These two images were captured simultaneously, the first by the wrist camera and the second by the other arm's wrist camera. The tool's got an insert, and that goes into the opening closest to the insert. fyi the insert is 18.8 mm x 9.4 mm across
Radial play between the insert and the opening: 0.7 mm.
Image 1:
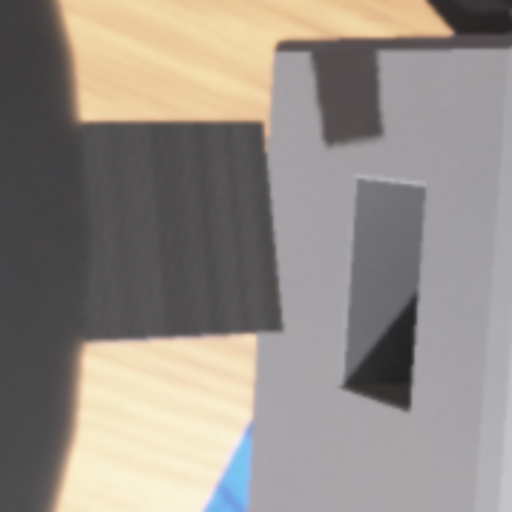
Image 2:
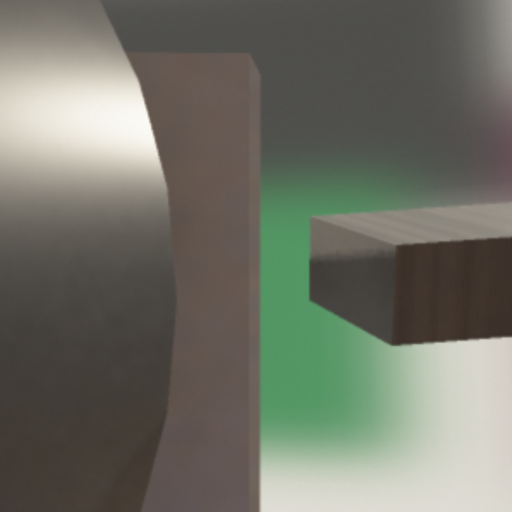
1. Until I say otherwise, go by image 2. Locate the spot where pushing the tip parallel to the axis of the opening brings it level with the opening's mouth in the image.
(205, 275)
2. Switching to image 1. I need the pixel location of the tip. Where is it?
(243, 231)
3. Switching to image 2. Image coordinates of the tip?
(347, 275)
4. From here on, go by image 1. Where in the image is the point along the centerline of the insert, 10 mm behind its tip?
(146, 234)
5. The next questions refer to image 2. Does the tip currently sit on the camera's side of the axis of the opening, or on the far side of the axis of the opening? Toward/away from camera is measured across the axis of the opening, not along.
Camera's side
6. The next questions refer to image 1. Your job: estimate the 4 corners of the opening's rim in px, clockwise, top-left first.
(353, 177), (423, 186), (408, 408), (340, 384)
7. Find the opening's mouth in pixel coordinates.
(380, 289)
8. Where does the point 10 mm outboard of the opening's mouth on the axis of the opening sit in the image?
(284, 290)
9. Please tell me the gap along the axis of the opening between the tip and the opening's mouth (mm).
14.3
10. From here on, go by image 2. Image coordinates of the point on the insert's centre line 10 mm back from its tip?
(445, 268)
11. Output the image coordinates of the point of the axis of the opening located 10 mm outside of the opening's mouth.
(286, 272)
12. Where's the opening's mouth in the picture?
(191, 272)
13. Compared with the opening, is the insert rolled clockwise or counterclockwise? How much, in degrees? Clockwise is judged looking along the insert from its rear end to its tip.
13° counterclockwise
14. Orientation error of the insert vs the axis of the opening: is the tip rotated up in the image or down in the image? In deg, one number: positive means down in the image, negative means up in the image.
4
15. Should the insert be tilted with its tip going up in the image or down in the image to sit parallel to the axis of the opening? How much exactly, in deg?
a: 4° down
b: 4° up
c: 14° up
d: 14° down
b
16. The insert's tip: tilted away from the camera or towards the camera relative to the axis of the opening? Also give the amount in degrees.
1° towards
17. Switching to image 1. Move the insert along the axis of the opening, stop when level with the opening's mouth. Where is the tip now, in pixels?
(381, 232)
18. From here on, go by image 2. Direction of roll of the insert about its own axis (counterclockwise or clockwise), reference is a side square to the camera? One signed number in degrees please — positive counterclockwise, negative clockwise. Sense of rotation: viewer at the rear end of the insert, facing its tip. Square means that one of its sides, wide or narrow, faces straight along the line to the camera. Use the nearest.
13
